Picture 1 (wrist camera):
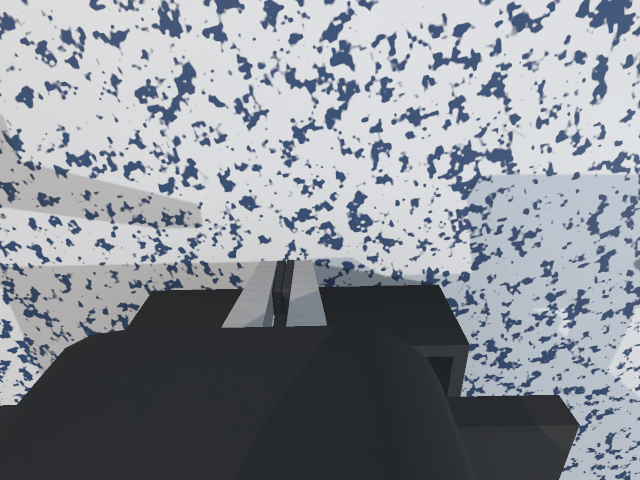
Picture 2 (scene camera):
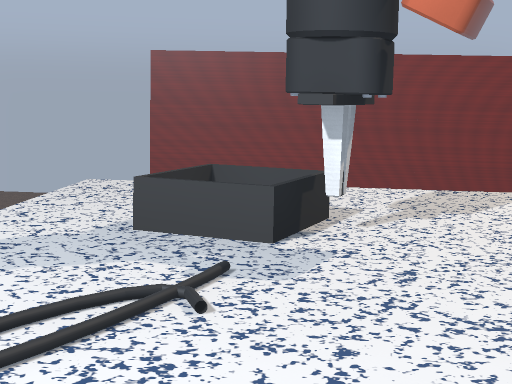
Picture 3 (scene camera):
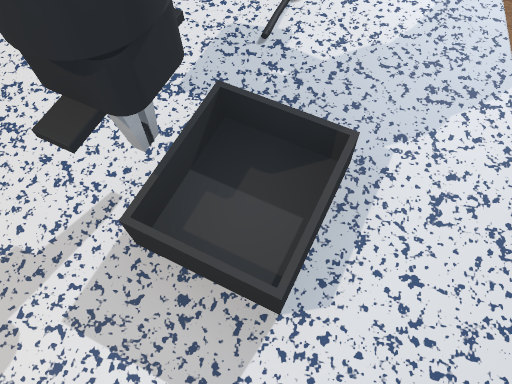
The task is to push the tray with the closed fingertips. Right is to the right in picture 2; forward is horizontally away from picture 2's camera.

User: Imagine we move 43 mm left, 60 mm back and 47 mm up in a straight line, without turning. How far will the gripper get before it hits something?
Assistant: All the way
